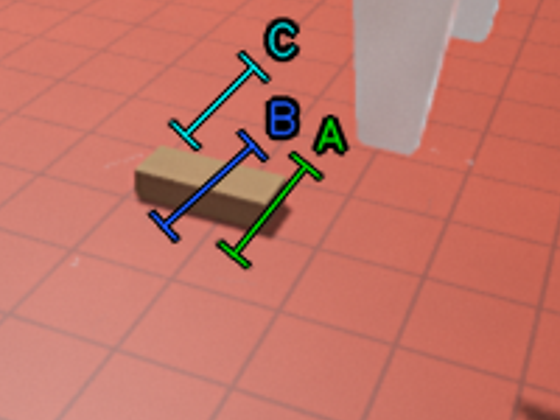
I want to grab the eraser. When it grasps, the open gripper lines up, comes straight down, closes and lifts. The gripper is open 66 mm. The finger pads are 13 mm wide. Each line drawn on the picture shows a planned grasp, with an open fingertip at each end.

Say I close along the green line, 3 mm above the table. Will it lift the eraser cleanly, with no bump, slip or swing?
Yes.
